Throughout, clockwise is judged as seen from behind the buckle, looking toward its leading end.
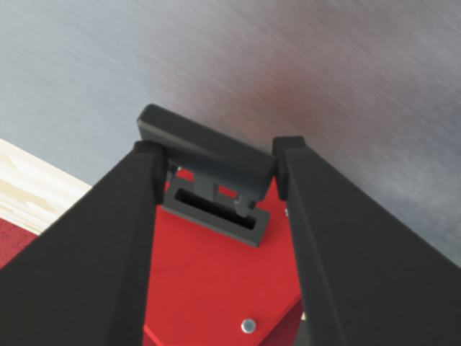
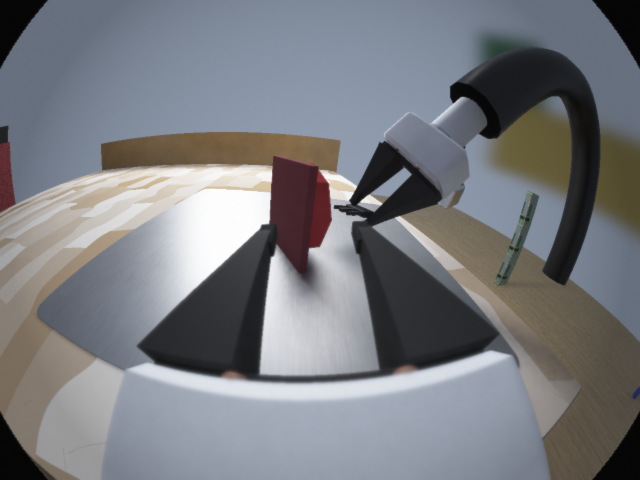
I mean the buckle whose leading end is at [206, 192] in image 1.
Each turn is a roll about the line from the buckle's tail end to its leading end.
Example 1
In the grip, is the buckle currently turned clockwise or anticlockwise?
Clockwise
